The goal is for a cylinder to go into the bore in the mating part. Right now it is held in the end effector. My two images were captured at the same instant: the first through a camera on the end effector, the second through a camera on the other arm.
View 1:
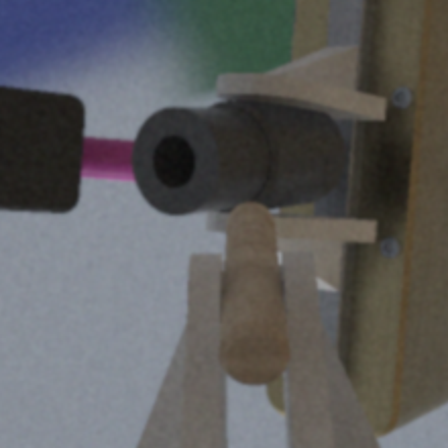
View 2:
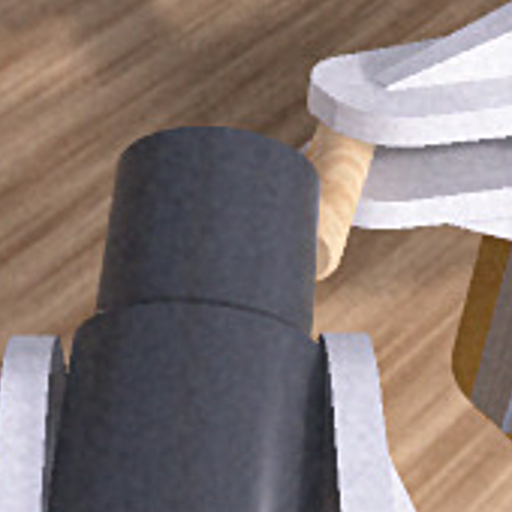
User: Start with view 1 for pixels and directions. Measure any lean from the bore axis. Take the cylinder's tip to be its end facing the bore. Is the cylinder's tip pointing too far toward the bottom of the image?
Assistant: No

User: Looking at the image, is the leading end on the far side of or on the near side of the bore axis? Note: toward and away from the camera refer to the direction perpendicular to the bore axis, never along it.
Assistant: Near side

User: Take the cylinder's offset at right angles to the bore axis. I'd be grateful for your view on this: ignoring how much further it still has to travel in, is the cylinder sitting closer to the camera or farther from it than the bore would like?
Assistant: closer

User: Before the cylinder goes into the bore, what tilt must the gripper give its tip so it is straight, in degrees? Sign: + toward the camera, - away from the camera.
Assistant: +31°

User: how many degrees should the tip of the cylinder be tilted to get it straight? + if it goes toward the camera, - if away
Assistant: +31°

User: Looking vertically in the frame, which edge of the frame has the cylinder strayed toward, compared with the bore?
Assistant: The bottom edge

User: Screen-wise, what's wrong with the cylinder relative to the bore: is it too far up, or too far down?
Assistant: It's too far down on the screen.
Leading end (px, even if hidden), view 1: x=250, y=223
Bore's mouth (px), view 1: x=173, y=161
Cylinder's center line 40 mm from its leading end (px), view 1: x=253, y=328
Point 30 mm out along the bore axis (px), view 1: x=46, y=169
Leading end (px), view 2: x=303, y=254
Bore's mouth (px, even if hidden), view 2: x=217, y=181
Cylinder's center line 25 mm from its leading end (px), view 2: x=339, y=155
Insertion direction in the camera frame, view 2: [-0.10, 0.88, -0.46]
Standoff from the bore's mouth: 1.8 mm
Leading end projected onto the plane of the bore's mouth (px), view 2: x=302, y=269
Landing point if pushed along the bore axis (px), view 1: x=256, y=222
